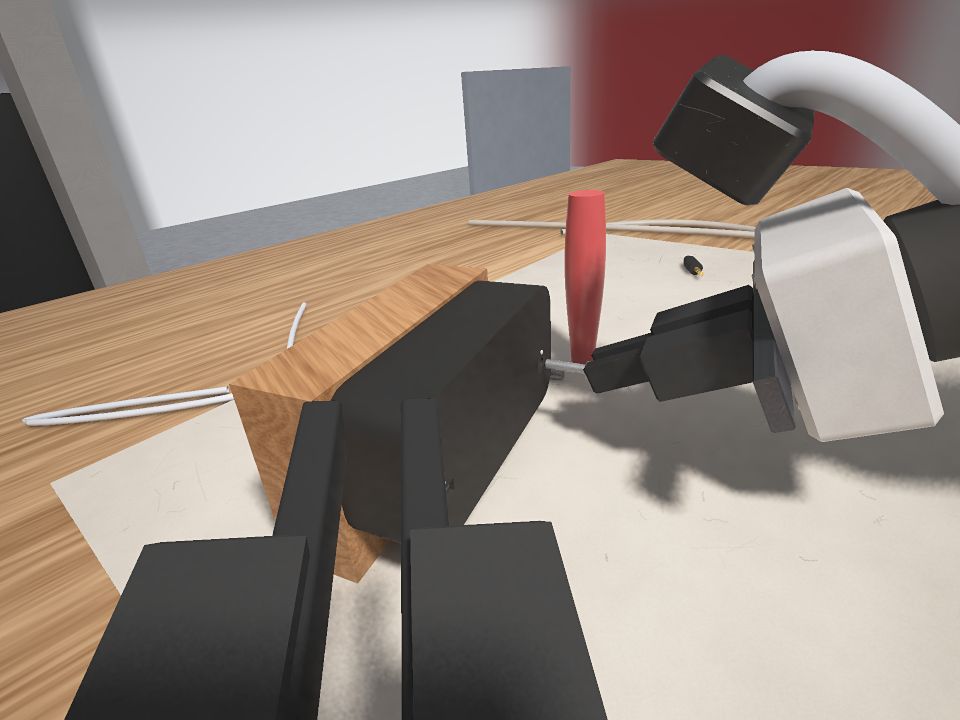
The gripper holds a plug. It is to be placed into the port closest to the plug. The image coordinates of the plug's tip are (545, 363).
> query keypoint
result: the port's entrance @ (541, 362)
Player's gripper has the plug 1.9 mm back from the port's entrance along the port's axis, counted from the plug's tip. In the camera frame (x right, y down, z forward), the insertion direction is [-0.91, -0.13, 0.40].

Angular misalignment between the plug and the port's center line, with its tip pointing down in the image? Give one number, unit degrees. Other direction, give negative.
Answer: 0

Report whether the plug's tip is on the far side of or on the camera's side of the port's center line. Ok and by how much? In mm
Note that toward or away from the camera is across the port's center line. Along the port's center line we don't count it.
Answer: Camera's side, 0.3 mm

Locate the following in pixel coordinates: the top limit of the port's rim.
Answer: (542, 357)

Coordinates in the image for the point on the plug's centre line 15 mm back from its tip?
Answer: (579, 368)

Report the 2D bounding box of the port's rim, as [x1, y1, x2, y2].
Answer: [539, 357, 543, 368]

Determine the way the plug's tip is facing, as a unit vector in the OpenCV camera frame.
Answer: [-0.90, -0.14, 0.41]

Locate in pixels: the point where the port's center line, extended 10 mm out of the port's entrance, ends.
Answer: (563, 366)

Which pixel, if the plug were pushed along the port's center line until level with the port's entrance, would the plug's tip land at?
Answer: (541, 362)

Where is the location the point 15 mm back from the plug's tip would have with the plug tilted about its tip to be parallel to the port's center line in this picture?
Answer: (579, 368)
